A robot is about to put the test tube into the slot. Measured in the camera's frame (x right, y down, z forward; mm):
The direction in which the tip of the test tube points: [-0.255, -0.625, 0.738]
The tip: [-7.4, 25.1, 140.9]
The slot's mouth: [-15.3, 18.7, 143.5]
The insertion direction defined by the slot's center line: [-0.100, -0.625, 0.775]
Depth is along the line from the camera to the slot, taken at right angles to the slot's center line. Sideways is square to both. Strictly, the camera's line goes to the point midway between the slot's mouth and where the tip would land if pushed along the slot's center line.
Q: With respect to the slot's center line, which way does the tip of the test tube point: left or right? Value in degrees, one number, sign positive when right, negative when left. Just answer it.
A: -9
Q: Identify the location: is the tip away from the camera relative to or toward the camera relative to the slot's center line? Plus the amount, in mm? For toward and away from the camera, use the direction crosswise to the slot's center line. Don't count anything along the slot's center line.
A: away, 3.3 mm
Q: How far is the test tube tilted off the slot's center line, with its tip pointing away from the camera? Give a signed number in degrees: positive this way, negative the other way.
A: -1
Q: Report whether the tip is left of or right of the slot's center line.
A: right
